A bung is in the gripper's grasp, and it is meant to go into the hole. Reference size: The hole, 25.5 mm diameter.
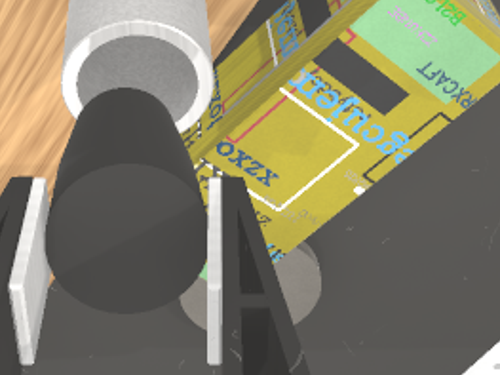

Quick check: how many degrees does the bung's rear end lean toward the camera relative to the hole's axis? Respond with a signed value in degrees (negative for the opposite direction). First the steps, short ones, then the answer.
Leading end at (124, 135)
30 mm back along its center line: (126, 200)
If it were straight, that would be at (122, 243)
The difference has a component of 37.7 px toward the camera
At about 4.24 px/mm, that's 37.7 / 4.24 = 8.9 mm
Its rear end leans asin(8.9 / 30) = 17° that way, so its leading end points away from the camera
So: 17
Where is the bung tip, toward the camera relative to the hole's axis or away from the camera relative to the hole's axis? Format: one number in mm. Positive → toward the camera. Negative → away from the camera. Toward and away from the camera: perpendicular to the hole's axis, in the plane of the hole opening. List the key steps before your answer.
Leading end at (124, 135), hole at (137, 86)
Gap along the axis ≈ 13.1 mm
Pushed straight in, it lands at (125, 96)
Its miss has a component of 10.0 px away from the camera
Scale that way ≈ 3.84 px/mm
Offset = 10.0 / 3.84 = 2.6 mm
So: -2.6
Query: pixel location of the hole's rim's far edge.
(137, 133)
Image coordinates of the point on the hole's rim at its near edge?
(138, 35)
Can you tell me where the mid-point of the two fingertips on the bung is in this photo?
(129, 215)
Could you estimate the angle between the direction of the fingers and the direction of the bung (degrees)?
17
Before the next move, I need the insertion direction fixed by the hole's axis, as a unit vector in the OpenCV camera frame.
[-0.06, -0.55, 0.83]
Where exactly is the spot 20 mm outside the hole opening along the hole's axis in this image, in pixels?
(137, 147)
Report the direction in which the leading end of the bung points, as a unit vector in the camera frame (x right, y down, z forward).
[-0.10, -0.28, 0.96]
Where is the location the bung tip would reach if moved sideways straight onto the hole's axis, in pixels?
(137, 125)
